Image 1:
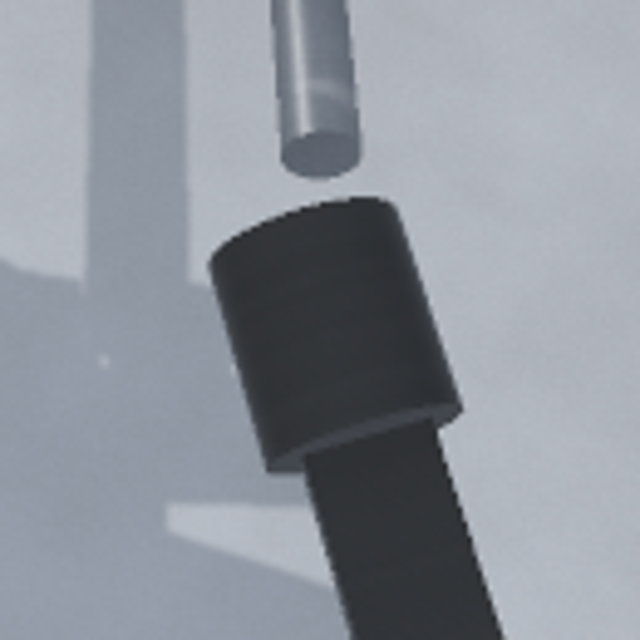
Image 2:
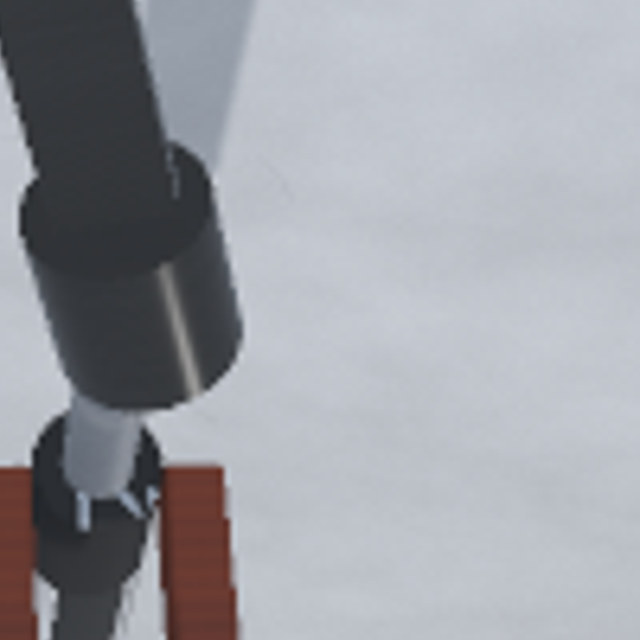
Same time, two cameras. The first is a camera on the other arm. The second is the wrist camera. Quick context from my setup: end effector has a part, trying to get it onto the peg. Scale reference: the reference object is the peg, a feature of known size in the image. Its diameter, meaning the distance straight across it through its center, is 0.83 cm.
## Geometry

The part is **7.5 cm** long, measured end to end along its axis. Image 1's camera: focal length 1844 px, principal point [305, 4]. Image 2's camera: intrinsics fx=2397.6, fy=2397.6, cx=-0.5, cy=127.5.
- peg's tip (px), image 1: [322, 155]
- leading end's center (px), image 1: [302, 236]
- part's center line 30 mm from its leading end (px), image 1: [396, 542]
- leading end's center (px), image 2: [150, 339]
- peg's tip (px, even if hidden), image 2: [115, 367]
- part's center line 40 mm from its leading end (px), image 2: [77, 61]
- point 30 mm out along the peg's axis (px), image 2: [138, 241]
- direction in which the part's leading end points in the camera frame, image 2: [0.21, 0.70, 0.69]
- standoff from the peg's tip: 10.8 mm
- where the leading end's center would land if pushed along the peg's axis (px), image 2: [141, 381]
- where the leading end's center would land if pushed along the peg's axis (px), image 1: [295, 146]
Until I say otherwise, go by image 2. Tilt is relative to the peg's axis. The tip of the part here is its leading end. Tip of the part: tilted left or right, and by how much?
Right by 17°
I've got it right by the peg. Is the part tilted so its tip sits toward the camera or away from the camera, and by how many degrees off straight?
Tip toward the camera, 13°
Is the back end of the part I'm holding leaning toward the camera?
No.
